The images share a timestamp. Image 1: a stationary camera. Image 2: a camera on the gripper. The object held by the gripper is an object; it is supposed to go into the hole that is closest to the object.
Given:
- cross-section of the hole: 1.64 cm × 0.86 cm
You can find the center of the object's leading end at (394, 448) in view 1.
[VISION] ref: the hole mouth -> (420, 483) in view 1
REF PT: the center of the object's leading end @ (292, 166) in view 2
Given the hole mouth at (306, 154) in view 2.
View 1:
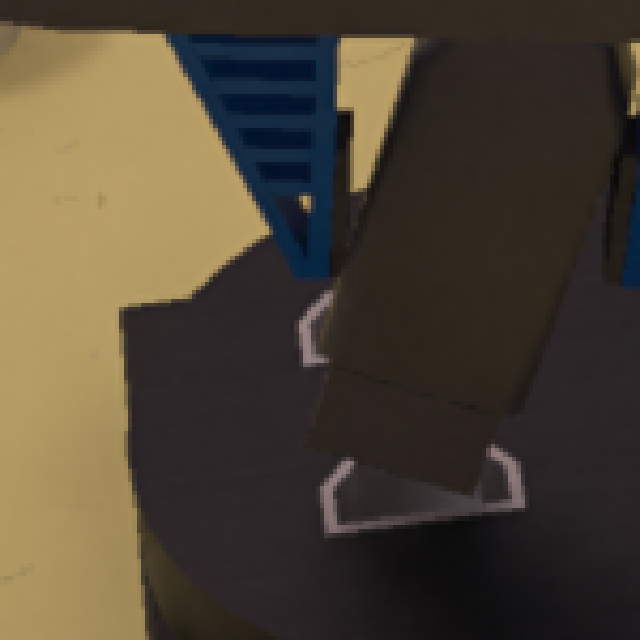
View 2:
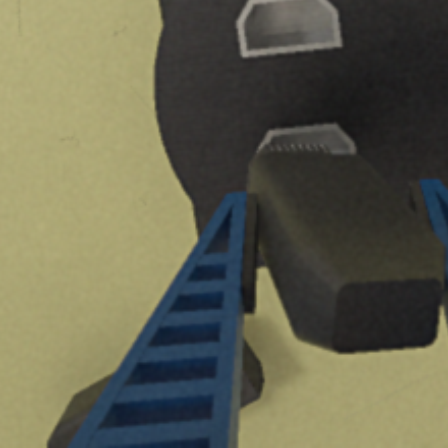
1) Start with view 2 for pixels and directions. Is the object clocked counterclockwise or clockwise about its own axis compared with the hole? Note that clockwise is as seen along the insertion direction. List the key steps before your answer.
Across its leading end, its midline runs from (248, 166) to (334, 166)
Matched to the hole, that would run from (248, 177) to (334, 155)
So it's rolled about 14° clockwise
Final answer: clockwise

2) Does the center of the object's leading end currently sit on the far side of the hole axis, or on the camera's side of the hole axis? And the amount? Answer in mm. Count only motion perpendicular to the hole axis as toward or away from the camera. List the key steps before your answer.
View 2: leading end at (292, 166), hole at (306, 154)
View 1: leading end at (394, 448), hole at (420, 483)
Let g be the gap along the axis, d the offset away from view 2's camera, and s the offset to the right in view 2
s ≈ -1.8 mm
In view 2 it looks 2.7 mm out along the axis: 0.41 g + 0.91 d + 0.01 s = 2.7
In view 1 it looks 3.6 mm out along the axis: 0.76 g - 0.61 d - 0.24 s = 3.6
Solving: g = 4.8 mm, d = 0.8 mm
Final answer: 0.8 mm to the far side

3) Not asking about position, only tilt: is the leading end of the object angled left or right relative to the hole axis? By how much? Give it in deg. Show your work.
Leading end at (292, 166)
30 mm back along its center line: (340, 240)
If it were straight, that would be at (264, 257)
The difference has a component of 68.3 px right
At about 7.11 px/mm, that's 68.3 / 7.11 = 9.6 mm
Its tail end leans asin(9.6 / 30) = 19° that way, so its leading end points left
Final answer: 19 degrees left

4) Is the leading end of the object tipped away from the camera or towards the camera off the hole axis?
away
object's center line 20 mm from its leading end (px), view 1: (452, 278)
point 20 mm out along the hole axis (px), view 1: (399, 318)
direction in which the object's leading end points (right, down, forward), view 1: [-0.21, 0.75, 0.62]
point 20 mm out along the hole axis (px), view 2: (292, 205)
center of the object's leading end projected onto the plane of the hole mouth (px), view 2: (295, 155)
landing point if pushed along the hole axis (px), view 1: (399, 486)
